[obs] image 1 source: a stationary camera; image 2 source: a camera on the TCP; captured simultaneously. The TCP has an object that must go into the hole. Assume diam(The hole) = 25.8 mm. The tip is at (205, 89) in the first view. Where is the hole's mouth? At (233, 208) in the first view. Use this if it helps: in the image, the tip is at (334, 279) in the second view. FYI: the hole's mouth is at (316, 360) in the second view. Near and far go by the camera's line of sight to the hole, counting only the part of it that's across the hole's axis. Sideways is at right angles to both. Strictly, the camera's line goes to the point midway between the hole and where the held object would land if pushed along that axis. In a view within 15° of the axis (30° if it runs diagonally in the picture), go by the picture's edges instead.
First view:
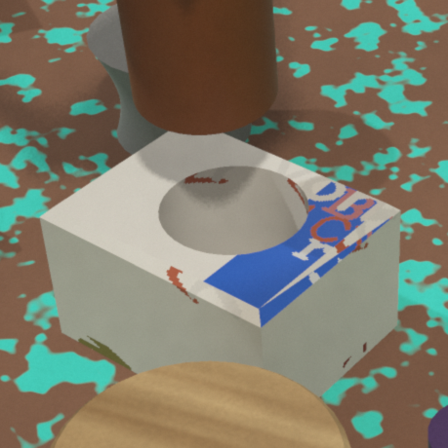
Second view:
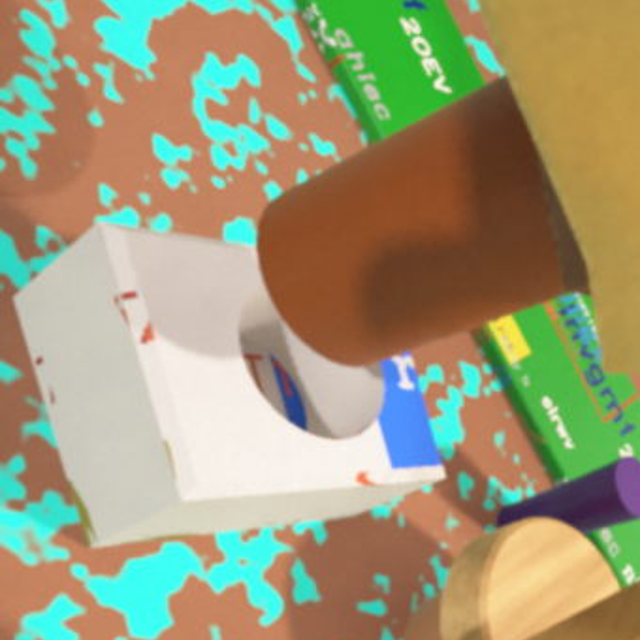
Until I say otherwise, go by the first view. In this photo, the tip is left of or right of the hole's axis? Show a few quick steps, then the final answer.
Tip at (205, 89), hole at (233, 208)
Gap along the axis ≈ 18.2 mm
Pushed straight in, it lands at (213, 178)
Its miss has a component of 18.4 px left
Scale that way ≈ 5.78 px/mm
Offset = 18.4 / 5.78 = 3.2 mm
Answer: Left
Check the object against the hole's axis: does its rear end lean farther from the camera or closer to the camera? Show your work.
If it were straight, the object would be seen about 59° from end-on
It's seen about 53° from end-on
Its rear end leans 59 - 53 = 6° closer to the camera, so its tip points farther from the camera
Answer: Closer
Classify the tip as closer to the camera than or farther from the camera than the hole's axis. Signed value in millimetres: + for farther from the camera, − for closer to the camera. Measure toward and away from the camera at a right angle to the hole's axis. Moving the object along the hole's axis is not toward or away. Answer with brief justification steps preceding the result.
The first view: tip at (205, 89), hole at (233, 208)
The second view: tip at (334, 279), hole at (316, 360)
Let g be the gap along the axis, d the offset away from the first view's camera, and s the offset to the right in the first view
s ≈ -3.2 mm
In the first view it looks 20.2 mm out along the axis: 0.81 g + 0.59 d = 20.2
In the second view it looks -7.8 mm across the axis (down is positive): -0.95 d - 0.31 s = -7.8
Solving: g = 18.2 mm, d = 9.3 mm
Answer: 9.3
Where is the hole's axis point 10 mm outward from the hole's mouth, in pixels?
(230, 160)
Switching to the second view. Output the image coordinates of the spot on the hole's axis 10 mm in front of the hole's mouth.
(356, 337)
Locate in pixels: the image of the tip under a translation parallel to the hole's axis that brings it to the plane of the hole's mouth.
(259, 327)
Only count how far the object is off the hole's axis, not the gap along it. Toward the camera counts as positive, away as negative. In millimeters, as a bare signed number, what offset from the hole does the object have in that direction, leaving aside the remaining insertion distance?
5.6
